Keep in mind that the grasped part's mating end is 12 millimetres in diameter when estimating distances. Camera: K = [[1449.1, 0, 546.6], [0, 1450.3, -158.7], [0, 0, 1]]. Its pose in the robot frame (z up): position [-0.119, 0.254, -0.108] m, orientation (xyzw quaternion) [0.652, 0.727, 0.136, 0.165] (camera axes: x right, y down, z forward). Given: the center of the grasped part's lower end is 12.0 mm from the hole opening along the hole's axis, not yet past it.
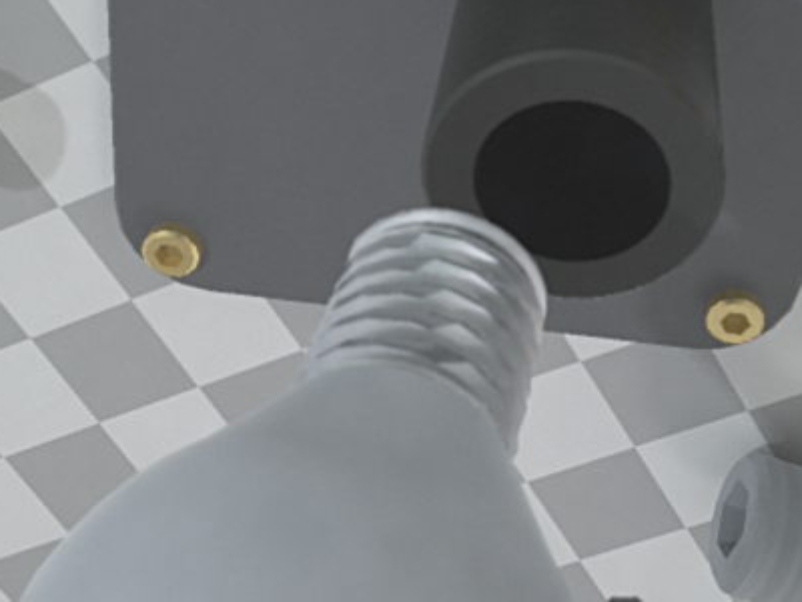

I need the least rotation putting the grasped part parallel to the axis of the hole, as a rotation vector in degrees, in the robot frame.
[-6, -2, 0]
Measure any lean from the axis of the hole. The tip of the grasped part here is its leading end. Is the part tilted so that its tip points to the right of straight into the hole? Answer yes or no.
yes
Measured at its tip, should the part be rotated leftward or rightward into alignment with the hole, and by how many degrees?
Leftward, 6°
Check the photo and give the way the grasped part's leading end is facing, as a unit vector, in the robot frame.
[-0.03, 0.10, -0.99]
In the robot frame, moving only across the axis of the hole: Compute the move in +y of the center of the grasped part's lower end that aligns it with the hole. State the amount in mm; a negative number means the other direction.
6.6
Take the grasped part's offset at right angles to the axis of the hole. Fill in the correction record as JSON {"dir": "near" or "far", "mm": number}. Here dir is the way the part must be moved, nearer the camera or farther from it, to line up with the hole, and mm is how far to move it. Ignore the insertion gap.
{"dir": "far", "mm": 1.1}
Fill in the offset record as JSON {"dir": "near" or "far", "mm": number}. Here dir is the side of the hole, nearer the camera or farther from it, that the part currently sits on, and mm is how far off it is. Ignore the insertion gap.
{"dir": "near", "mm": 1.1}
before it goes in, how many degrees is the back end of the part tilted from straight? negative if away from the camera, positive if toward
-2°
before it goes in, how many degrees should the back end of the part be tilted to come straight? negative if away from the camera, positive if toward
+2°
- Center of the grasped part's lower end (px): (447, 286)
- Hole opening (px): (571, 183)
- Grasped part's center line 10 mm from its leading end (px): (402, 424)
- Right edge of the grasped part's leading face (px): (547, 307)
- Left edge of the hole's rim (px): (473, 170)
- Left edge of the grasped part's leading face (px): (349, 265)
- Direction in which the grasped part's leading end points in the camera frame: [0.17, -0.43, 0.89]
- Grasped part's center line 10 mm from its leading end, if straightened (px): (422, 423)
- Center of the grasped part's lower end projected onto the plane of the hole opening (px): (471, 156)
